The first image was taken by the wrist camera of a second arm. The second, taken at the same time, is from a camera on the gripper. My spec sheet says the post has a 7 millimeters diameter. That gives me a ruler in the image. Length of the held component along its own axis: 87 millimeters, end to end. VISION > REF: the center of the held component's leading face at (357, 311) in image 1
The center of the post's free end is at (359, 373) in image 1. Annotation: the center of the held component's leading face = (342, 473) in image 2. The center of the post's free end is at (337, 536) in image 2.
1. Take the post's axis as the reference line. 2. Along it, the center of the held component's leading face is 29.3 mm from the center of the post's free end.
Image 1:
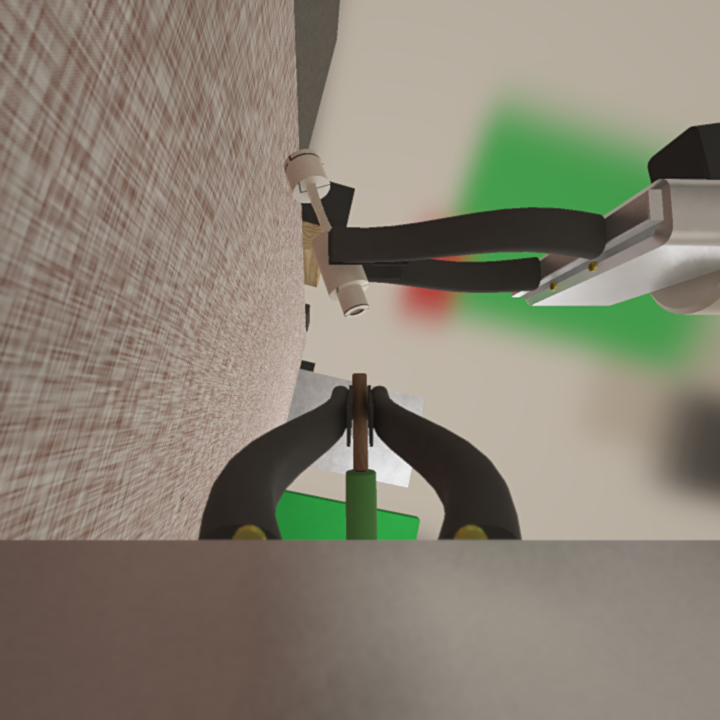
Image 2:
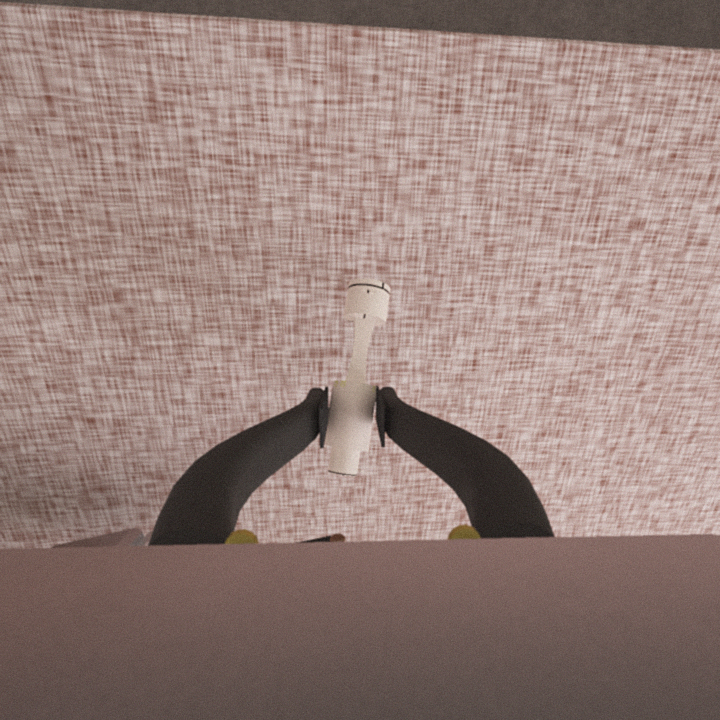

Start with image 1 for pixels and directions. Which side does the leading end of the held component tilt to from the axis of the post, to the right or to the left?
right

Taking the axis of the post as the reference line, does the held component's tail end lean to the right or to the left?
left

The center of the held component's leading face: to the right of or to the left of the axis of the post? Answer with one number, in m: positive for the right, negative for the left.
-0.0008

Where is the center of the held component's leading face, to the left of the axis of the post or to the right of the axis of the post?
left

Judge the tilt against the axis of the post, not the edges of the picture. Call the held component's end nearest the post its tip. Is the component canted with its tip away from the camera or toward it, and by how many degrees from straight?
Tip toward the camera, 8°
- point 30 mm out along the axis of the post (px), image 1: (358, 309)
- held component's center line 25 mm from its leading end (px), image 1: (340, 266)
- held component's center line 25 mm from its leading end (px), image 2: (350, 416)
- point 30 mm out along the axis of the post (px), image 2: (336, 473)
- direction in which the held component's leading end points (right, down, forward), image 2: [-0.14, 0.98, -0.17]
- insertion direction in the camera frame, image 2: [0.01, 0.99, 0.15]
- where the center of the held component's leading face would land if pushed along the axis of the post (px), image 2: (343, 535)
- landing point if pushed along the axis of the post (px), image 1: (357, 373)
